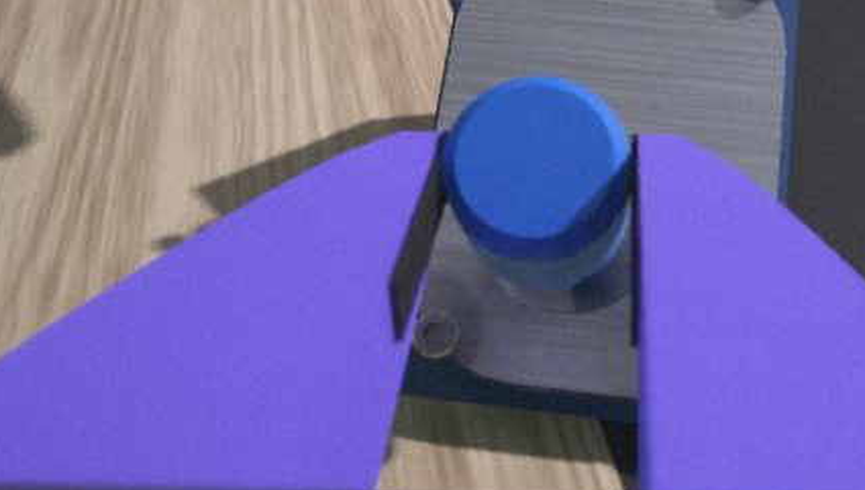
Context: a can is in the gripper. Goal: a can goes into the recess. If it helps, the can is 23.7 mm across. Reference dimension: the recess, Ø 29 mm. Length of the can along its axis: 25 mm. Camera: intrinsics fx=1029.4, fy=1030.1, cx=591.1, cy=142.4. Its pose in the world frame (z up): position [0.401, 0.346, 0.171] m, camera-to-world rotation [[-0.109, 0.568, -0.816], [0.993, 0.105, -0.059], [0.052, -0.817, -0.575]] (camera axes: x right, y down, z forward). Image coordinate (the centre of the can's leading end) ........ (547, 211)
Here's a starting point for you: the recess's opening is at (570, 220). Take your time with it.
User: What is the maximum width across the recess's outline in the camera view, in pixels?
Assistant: 188
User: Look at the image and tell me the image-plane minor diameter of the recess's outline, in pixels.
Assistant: 181
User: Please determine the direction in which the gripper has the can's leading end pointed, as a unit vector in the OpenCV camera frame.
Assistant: [0.02, 0.32, 0.95]
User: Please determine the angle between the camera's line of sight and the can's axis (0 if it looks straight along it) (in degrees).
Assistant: 15.5
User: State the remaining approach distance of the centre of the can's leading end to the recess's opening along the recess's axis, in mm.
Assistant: Unclear from nearly end-on: roughly 4 to 21 mm. A look from the side would settle it.
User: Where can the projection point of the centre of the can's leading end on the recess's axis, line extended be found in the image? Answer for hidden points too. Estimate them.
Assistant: (567, 205)
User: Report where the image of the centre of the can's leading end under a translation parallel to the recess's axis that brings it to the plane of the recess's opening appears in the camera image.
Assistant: (551, 226)
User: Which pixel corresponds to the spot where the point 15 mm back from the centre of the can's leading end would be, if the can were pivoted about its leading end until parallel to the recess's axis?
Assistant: (540, 181)
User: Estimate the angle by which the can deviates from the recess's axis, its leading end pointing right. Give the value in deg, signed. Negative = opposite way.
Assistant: 0.0
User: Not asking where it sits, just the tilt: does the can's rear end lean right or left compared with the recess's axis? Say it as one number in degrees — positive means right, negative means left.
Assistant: 0.0
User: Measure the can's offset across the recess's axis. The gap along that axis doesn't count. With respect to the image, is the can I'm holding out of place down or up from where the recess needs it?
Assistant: down
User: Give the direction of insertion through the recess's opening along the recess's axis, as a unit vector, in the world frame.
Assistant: [-0.59, 0.00, -0.81]
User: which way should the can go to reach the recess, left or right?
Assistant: right
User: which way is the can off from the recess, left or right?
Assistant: left
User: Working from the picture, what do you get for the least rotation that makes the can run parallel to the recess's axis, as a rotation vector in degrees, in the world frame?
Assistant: [0, 0, 0]
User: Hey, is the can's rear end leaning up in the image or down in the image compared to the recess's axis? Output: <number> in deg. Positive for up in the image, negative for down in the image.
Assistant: 0.0
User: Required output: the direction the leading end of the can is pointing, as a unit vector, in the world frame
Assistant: [-0.59, 0.00, -0.81]
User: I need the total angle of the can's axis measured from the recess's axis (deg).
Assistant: 0.0
